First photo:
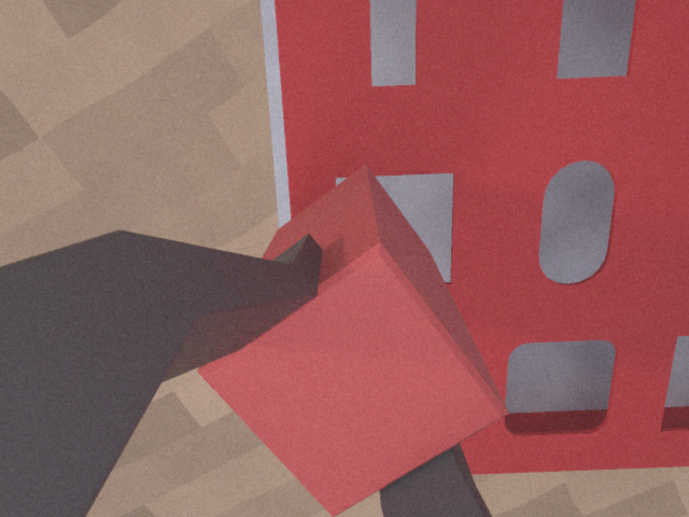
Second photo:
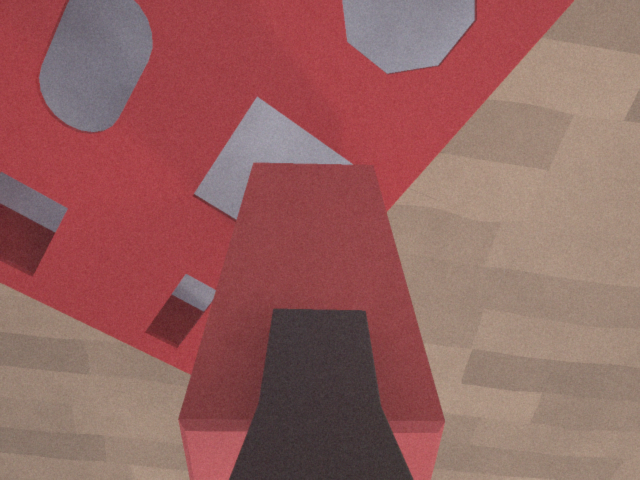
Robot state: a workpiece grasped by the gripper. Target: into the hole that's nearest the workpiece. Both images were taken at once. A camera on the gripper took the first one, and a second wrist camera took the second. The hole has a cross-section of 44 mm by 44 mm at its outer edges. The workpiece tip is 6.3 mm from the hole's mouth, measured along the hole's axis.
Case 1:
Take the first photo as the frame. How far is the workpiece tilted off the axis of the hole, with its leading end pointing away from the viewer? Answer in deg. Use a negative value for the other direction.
+1
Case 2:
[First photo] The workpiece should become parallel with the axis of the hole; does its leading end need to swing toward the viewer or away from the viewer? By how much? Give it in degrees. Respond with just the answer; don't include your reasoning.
1° toward
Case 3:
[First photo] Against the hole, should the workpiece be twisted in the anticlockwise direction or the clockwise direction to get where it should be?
clockwise
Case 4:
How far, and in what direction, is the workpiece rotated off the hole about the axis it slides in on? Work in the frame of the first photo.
35 degrees counterclockwise
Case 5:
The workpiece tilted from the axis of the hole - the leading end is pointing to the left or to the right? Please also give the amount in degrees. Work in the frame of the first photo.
1° right
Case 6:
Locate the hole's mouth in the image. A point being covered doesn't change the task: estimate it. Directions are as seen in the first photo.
(395, 233)
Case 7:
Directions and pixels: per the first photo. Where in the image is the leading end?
(353, 239)
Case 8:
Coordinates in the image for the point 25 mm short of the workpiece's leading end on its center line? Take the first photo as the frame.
(354, 260)
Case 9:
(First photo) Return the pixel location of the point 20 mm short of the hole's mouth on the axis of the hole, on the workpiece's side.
(401, 248)
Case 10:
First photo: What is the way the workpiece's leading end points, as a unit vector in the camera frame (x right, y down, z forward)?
[0.02, -0.30, 0.95]
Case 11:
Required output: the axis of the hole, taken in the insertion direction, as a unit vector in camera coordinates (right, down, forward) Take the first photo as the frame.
[-0.01, -0.32, 0.95]
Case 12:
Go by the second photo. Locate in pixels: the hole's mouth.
(276, 183)
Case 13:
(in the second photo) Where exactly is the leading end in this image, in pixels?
(312, 215)
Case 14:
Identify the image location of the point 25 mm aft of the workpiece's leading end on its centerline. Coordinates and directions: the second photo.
(312, 252)
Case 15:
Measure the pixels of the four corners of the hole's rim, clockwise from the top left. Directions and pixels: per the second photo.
(257, 96), (362, 171), (292, 256), (192, 196)
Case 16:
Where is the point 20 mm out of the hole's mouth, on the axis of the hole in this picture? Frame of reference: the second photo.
(271, 207)
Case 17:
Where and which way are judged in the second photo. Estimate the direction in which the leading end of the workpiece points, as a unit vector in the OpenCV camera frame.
[-0.01, -0.52, 0.86]
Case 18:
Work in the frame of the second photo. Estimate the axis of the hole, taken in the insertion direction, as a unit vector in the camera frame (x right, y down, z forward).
[0.00, -0.49, 0.87]
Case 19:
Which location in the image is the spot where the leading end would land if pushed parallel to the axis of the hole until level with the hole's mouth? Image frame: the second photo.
(312, 207)
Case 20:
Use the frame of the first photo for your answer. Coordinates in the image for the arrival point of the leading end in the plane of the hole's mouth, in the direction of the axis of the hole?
(353, 234)
